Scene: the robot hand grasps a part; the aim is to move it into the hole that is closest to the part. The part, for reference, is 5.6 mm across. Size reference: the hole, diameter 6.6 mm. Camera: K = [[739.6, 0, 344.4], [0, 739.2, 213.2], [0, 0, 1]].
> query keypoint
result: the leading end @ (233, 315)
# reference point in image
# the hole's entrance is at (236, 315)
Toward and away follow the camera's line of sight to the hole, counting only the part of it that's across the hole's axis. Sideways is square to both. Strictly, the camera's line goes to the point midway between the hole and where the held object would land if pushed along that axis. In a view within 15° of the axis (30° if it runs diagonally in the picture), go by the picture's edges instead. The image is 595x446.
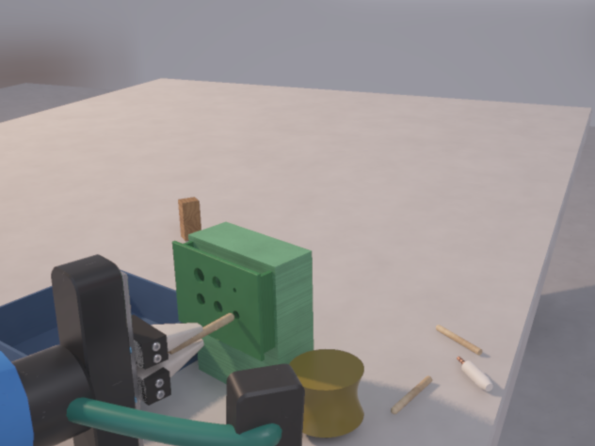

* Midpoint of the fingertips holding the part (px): (200, 334)
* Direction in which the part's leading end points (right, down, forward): [0.69, -0.35, 0.64]
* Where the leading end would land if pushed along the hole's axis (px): (234, 315)

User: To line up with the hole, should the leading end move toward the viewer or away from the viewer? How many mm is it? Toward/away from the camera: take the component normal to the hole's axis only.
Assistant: Toward, 2 mm

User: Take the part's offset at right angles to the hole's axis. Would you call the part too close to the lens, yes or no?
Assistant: No

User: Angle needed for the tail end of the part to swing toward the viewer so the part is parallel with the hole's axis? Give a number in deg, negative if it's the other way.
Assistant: 6

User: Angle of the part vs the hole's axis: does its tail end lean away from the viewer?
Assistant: Yes

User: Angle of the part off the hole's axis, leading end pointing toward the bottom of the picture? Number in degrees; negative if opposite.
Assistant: -3

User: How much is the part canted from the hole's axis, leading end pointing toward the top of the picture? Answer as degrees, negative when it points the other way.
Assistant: 3
